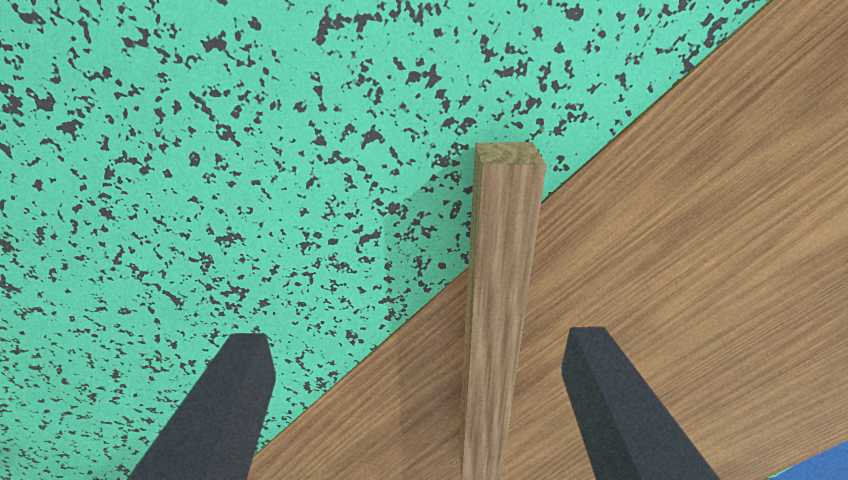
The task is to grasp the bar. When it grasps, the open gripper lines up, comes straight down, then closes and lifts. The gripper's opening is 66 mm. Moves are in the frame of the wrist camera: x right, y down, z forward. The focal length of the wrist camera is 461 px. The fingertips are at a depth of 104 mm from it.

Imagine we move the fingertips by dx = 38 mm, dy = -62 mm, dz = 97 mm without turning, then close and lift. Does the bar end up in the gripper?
Yes

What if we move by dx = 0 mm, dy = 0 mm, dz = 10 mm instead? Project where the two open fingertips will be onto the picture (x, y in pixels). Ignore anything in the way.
(284, 343) and (552, 338)

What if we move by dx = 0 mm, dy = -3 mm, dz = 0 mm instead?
(271, 338) and (565, 333)
